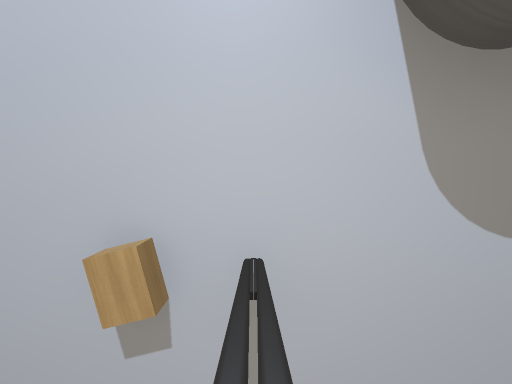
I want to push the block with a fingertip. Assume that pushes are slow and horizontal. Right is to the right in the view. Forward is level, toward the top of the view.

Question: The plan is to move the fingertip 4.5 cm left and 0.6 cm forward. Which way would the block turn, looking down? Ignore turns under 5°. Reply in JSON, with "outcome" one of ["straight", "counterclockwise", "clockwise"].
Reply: {"outcome": "counterclockwise"}
